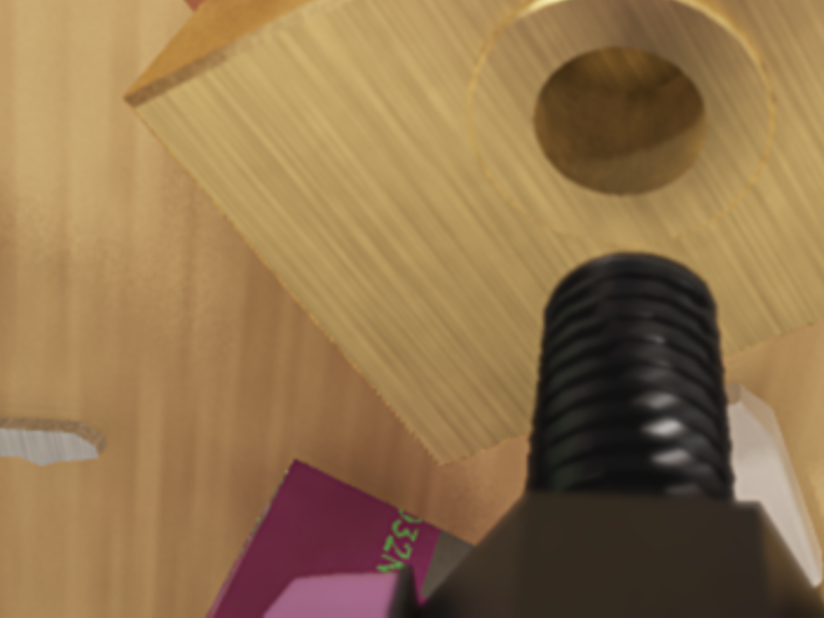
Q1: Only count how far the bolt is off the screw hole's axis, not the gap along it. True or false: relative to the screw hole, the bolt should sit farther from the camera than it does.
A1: False
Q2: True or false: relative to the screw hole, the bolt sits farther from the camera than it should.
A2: True
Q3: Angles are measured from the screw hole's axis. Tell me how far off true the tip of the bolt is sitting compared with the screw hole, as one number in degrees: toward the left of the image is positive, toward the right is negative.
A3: 2°
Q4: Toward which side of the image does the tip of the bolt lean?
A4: Left
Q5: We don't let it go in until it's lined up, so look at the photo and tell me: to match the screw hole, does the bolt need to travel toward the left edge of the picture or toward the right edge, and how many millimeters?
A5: Toward the left edge, 2.4 mm
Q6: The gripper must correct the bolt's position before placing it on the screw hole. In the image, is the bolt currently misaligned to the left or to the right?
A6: To the right
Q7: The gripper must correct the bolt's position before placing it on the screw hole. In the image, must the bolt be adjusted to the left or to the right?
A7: To the left
